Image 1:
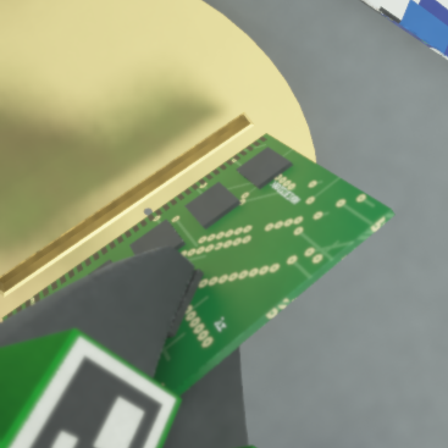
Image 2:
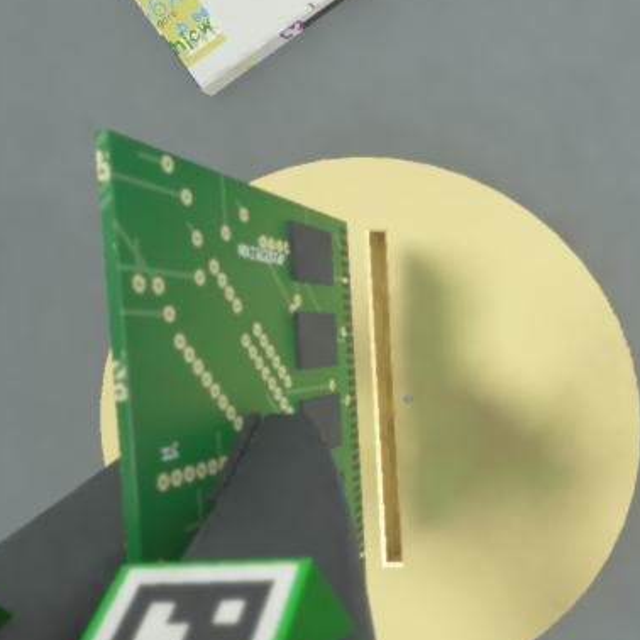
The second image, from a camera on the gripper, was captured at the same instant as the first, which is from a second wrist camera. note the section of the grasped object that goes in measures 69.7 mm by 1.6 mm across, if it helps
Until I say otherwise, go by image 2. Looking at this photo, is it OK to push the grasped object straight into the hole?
Yes. It's lined up and straight, so push it straight in.
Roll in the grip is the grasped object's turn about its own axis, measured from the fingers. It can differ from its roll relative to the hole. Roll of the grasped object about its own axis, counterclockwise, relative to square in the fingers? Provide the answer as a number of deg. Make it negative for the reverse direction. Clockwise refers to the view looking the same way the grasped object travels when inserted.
0
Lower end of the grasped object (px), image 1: (148, 219)
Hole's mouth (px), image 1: (133, 197)
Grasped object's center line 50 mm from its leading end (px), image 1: (213, 314)
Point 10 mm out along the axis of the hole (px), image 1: (141, 210)
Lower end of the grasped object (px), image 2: (353, 407)
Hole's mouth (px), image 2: (384, 399)
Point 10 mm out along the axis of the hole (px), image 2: (366, 404)
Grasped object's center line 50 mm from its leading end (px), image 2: (190, 446)
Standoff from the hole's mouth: 17 mm
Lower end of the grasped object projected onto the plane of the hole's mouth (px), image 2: (384, 399)
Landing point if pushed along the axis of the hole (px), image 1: (133, 197)
